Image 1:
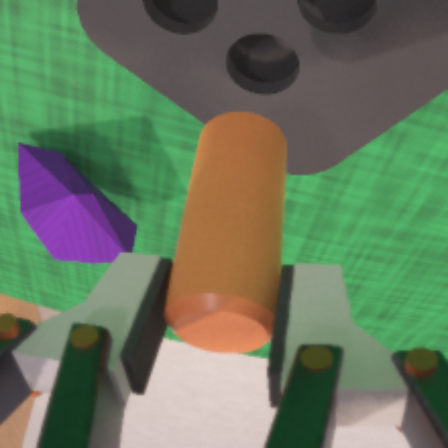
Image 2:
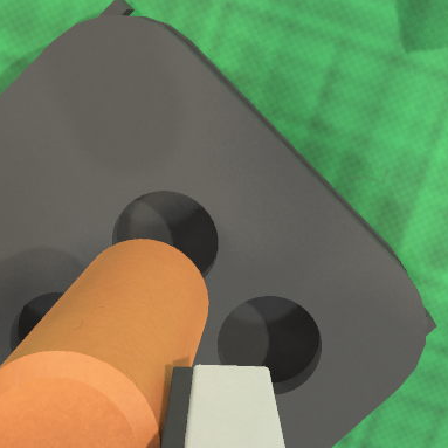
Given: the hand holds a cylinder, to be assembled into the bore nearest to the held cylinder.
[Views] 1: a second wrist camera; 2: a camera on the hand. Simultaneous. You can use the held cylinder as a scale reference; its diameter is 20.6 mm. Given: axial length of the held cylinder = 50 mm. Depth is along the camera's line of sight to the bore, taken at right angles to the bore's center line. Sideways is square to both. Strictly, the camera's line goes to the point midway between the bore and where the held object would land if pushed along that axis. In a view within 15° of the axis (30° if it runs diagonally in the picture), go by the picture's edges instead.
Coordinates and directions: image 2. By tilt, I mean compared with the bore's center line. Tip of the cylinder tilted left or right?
Right
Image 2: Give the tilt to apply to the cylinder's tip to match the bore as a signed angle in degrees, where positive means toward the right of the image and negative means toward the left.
-2.4°
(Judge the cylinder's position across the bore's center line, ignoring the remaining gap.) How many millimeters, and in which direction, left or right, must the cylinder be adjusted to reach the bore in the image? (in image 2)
0.8 mm, left
